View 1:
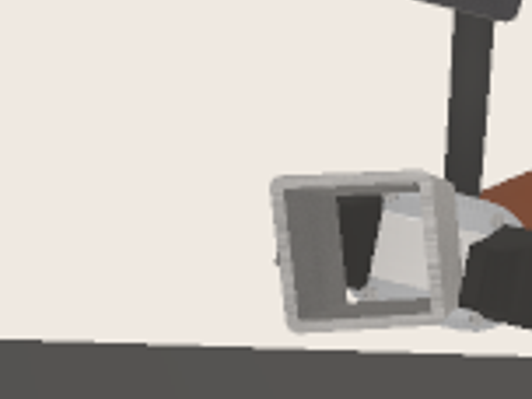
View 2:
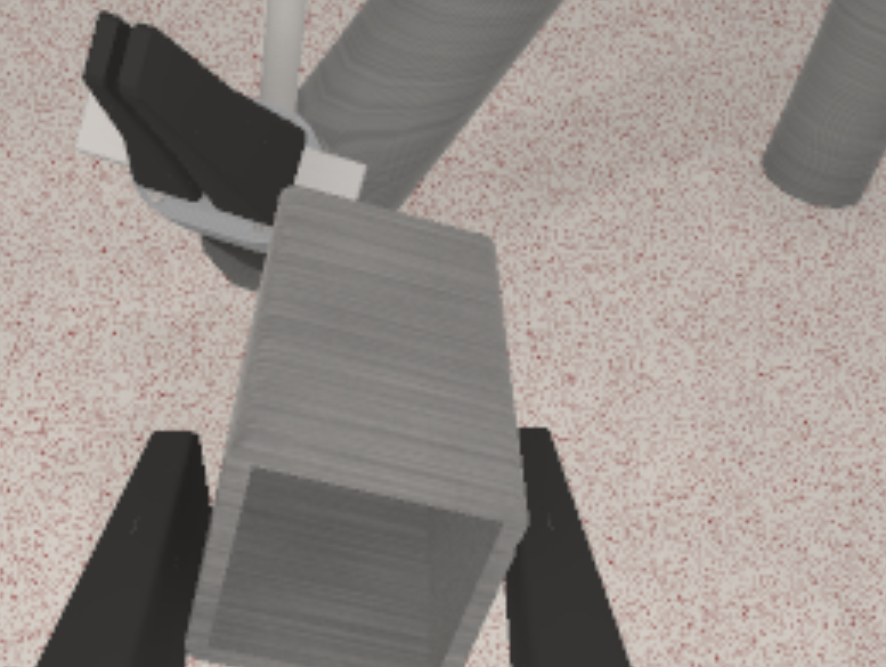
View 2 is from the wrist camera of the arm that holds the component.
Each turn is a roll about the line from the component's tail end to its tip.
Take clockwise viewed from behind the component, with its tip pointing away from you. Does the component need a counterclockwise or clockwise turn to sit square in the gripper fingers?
counterclockwise
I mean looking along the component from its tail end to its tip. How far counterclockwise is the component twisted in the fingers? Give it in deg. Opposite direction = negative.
-17
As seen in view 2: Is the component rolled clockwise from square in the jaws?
yes
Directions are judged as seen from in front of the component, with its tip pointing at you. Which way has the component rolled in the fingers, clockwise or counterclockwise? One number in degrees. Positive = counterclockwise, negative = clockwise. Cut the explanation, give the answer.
17
